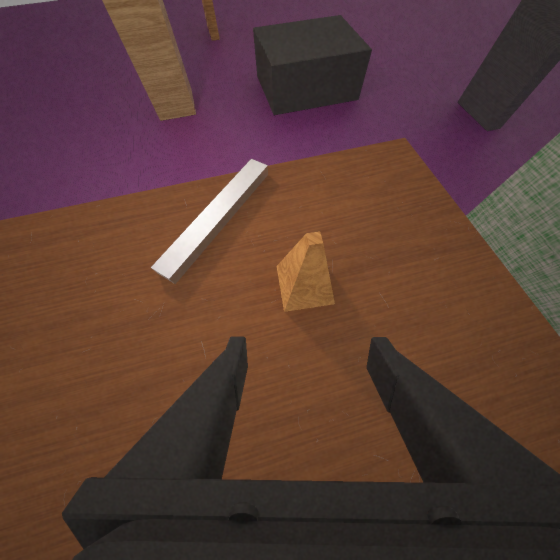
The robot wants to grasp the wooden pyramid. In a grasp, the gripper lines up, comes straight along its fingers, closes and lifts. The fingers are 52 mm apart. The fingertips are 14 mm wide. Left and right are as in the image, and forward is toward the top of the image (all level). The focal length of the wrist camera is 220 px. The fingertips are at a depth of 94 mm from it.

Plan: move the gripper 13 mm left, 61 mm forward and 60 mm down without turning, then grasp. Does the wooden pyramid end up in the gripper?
No.

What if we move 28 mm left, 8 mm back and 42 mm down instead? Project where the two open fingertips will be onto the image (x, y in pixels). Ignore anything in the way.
(211, 374) and (298, 374)

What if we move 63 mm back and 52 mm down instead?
(255, 485) and (353, 487)

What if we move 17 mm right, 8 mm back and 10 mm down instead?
(285, 373) and (399, 374)

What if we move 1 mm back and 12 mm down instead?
(250, 358) and (359, 358)
